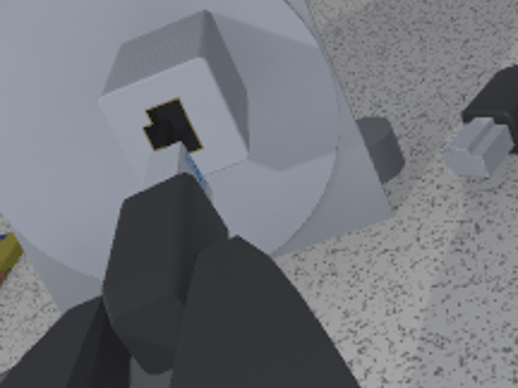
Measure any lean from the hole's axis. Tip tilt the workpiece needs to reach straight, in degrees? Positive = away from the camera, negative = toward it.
+2°
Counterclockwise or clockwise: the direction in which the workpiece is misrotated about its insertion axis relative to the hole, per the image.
counterclockwise
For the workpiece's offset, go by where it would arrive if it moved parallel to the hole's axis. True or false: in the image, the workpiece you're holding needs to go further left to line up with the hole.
True
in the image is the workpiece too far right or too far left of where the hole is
too far right
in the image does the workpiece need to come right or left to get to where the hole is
left
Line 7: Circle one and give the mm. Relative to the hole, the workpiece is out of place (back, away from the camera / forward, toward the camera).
Forward, toward the camera, 2.6 mm
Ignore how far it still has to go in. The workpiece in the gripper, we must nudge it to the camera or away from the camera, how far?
Away from the camera, 2.6 mm.
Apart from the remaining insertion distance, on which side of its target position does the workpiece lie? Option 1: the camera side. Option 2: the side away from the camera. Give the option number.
1
